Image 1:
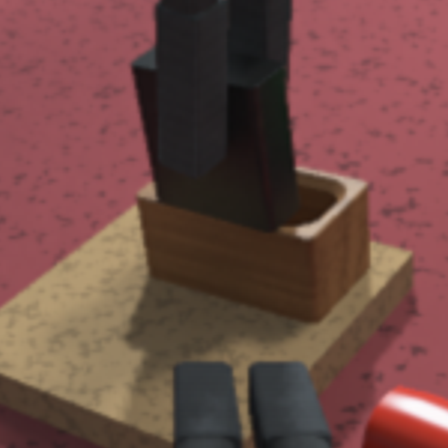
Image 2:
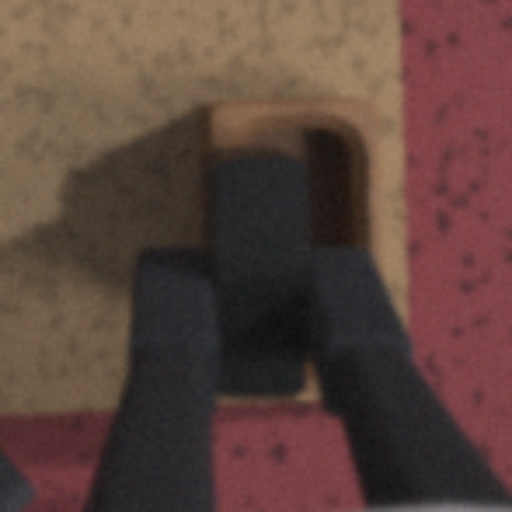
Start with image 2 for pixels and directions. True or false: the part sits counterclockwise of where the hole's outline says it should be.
False.
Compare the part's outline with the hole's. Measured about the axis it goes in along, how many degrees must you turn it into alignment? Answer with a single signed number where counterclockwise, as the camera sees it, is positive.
+2.2 degrees
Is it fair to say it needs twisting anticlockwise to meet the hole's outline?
Yes
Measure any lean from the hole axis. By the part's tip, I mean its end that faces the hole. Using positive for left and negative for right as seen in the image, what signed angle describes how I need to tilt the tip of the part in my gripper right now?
3.2°
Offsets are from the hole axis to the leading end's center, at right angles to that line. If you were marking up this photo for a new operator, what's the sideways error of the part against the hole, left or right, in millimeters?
Left, 8 mm
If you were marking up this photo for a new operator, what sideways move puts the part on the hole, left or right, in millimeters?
Right, 8 mm
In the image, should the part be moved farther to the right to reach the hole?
Yes
